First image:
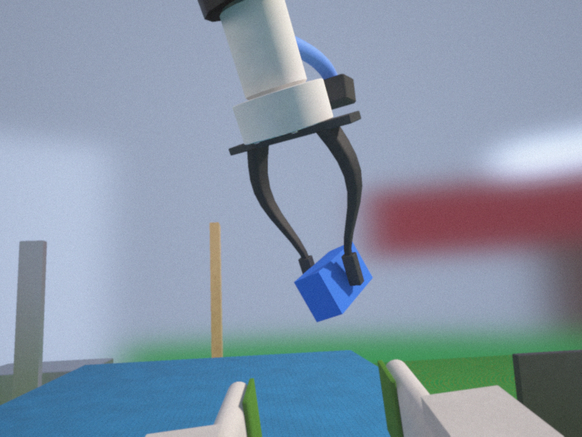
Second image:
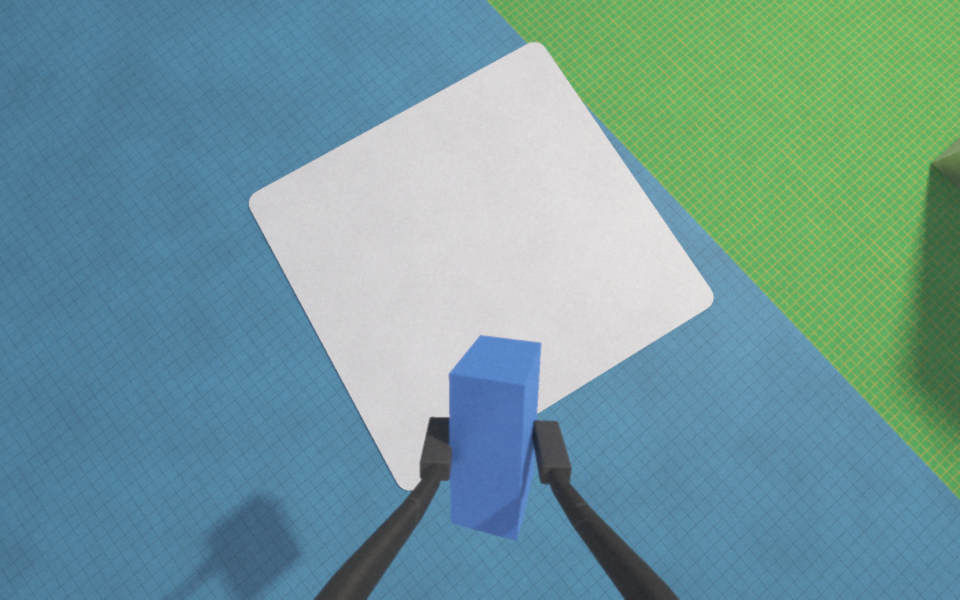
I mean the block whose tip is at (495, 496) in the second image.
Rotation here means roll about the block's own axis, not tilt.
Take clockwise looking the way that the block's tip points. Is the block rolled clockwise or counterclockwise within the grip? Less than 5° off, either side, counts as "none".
Clockwise

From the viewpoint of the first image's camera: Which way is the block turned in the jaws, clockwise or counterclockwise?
Counterclockwise

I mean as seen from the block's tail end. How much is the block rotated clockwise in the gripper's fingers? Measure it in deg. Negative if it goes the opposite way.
+16

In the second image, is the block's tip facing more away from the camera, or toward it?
Away
